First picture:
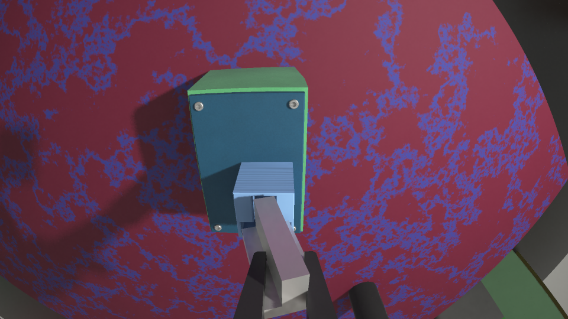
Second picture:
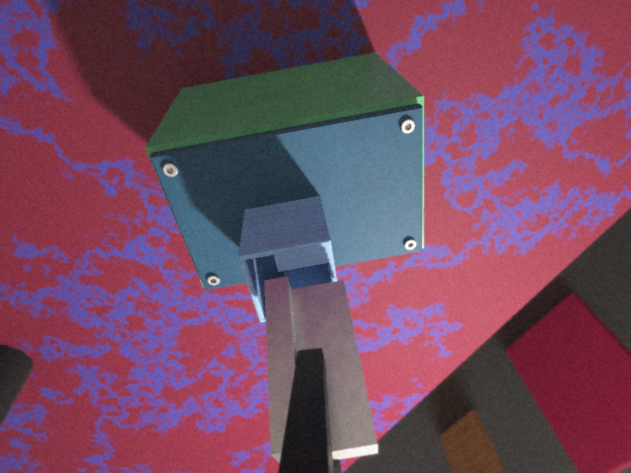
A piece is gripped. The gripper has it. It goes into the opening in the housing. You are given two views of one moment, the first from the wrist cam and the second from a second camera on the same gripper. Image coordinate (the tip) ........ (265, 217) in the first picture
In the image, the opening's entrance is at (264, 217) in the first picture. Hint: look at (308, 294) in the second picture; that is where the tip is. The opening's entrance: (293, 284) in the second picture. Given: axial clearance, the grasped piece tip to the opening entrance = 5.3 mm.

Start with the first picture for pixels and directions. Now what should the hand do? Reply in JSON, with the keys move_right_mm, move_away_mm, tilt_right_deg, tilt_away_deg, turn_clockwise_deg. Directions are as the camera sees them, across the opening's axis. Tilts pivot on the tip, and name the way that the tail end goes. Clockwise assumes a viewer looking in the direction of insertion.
{"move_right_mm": -0.2, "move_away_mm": 4.6, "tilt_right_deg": -16, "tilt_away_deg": 1, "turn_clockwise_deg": 0}
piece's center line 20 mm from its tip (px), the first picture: (276, 248)
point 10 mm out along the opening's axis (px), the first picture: (263, 231)
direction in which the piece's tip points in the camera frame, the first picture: [-0.28, -0.45, 0.85]
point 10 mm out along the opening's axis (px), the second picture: (294, 306)
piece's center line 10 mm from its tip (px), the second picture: (312, 323)
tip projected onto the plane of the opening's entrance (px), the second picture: (307, 283)
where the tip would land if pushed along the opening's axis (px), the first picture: (265, 210)

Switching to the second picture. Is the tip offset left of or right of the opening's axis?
right

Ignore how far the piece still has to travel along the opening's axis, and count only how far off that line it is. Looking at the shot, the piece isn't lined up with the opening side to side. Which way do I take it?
Left
